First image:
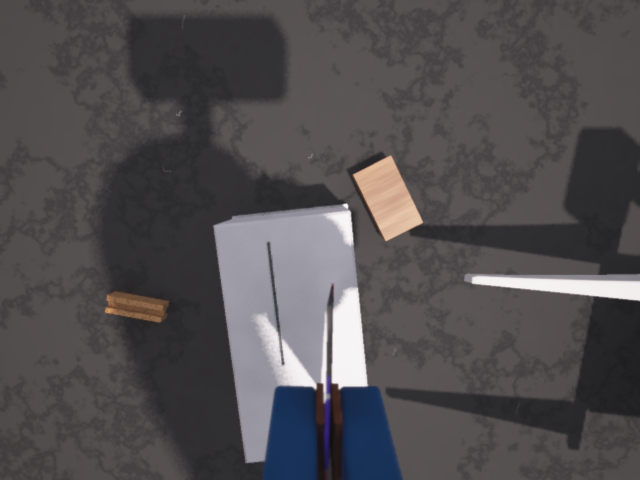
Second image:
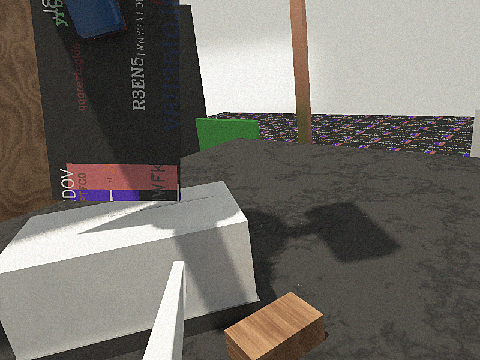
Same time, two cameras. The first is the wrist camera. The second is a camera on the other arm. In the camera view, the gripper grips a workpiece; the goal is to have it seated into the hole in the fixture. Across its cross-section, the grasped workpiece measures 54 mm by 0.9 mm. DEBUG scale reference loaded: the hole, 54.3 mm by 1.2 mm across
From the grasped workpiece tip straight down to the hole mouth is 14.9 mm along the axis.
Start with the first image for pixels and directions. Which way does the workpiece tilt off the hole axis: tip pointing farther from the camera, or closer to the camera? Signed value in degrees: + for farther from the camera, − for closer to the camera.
9
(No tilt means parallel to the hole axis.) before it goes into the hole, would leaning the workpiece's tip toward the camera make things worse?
no
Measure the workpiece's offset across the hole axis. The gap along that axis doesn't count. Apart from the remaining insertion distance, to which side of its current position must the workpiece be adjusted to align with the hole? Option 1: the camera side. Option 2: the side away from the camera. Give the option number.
1
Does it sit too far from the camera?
Yes.
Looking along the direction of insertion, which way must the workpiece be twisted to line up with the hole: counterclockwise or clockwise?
counterclockwise
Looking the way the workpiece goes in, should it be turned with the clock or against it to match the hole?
Against it
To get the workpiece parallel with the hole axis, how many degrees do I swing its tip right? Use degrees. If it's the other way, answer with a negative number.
-3
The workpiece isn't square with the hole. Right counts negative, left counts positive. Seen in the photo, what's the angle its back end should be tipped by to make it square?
-3°
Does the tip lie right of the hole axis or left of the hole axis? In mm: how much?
25.7 mm right
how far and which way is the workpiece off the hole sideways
25.7 mm right
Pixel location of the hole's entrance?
[275, 305]
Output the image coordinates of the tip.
[331, 351]
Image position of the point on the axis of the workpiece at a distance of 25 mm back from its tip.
[330, 367]
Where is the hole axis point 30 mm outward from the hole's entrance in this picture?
[266, 327]
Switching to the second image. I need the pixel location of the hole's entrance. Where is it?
[162, 205]
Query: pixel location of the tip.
[118, 200]
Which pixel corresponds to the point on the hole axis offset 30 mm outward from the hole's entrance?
[151, 150]
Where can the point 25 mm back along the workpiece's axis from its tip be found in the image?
[114, 144]
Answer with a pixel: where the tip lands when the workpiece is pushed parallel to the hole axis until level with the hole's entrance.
[125, 230]
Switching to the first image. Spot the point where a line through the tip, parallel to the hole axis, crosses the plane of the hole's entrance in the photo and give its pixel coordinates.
[331, 338]
